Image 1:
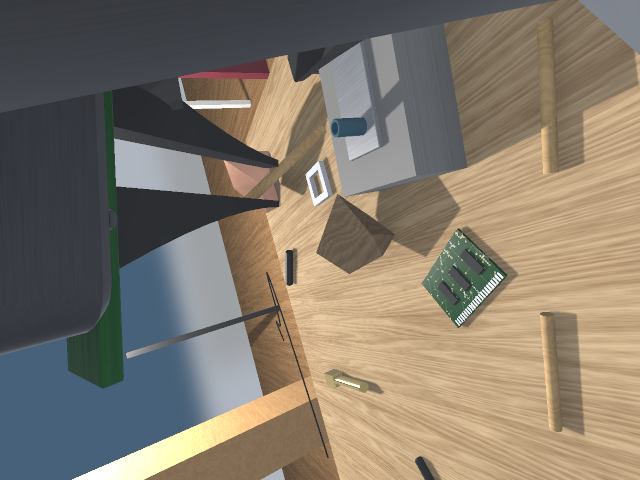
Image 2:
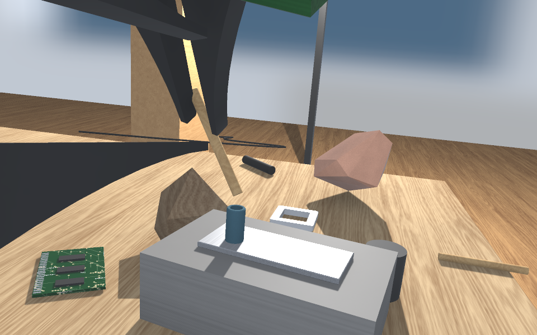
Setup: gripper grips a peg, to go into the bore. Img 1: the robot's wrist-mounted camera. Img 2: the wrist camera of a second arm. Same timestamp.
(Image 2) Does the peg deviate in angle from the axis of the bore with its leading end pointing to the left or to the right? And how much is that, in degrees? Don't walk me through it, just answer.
right, 27 degrees

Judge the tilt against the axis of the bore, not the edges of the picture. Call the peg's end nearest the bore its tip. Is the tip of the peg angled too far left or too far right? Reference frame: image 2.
Too far right

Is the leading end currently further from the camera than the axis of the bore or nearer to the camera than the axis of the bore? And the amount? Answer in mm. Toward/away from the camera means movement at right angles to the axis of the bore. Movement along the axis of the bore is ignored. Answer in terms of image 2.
further, 0.7 mm

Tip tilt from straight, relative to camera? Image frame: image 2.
22° toward the camera.

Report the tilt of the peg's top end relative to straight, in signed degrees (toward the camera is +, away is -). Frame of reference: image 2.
-22°

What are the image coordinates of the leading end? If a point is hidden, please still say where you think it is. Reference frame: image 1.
x=322, y=129

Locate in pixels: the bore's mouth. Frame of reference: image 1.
x=334, y=128

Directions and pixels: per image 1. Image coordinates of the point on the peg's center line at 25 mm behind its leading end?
x=288, y=162

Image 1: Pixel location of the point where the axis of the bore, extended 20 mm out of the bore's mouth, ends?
x=299, y=130

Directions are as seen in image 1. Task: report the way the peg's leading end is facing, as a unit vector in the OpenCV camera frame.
[0.66, -0.71, 0.23]

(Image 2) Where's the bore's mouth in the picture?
x=236, y=207

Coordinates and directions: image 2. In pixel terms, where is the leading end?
x=238, y=194

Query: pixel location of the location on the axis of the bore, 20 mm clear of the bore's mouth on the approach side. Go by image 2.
x=238, y=167

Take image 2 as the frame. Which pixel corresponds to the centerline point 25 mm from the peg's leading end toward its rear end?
x=217, y=146

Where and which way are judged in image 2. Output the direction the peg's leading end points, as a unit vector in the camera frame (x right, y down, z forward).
[0.40, 0.91, -0.08]

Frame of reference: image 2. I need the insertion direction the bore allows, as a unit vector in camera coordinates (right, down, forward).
[-0.08, 0.96, 0.26]

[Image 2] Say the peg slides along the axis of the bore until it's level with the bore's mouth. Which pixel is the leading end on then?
x=237, y=207

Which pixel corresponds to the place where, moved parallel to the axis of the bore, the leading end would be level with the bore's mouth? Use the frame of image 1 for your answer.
x=334, y=128
